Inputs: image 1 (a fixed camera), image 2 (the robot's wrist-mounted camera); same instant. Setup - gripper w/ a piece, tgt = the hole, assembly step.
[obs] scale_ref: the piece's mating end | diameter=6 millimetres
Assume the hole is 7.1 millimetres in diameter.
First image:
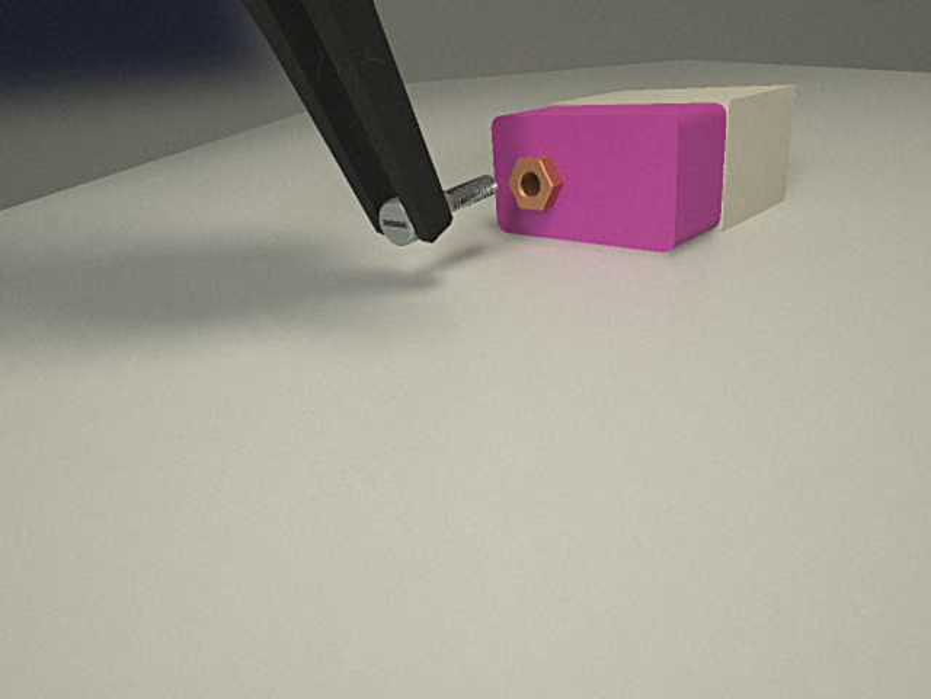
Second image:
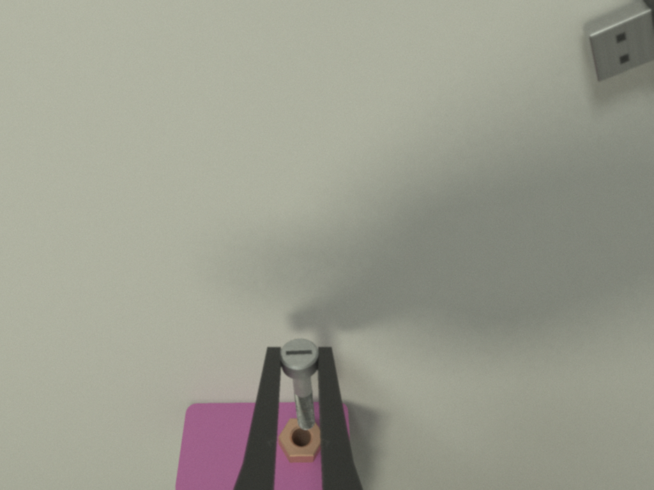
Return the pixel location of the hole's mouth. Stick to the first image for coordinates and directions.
(529, 185)

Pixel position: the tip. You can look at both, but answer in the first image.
(489, 184)

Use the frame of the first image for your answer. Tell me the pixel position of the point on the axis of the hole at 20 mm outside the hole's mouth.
(483, 198)

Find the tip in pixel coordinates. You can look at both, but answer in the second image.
(306, 422)

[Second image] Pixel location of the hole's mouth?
(301, 436)

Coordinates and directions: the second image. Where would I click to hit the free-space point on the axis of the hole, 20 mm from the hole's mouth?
(301, 408)

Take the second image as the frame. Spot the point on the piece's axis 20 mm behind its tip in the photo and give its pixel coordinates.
(302, 388)

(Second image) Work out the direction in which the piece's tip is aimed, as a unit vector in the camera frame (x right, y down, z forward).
[0.03, 0.74, 0.67]

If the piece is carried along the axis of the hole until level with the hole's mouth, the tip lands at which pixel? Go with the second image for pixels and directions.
(305, 443)

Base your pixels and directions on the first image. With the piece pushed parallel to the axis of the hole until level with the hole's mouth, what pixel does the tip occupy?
(524, 174)

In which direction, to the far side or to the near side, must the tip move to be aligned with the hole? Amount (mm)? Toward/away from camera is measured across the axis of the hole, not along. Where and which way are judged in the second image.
2.8 mm to the far side

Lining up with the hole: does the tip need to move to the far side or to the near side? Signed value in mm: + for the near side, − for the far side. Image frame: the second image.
-2.8

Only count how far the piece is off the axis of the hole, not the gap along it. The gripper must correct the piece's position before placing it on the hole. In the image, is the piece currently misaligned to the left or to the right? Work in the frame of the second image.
To the right

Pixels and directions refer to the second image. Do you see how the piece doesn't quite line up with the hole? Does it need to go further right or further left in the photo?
It needs to go further left.

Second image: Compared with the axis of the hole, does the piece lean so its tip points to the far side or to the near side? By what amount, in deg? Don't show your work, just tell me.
3.5° to the near side

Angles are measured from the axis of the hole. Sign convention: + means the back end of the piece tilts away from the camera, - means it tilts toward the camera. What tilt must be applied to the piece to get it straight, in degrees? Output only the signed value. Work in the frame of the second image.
-3.5

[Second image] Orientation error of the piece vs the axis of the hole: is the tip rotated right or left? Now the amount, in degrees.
4.2° right

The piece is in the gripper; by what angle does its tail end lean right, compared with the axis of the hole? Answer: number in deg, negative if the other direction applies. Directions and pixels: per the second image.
-4.2
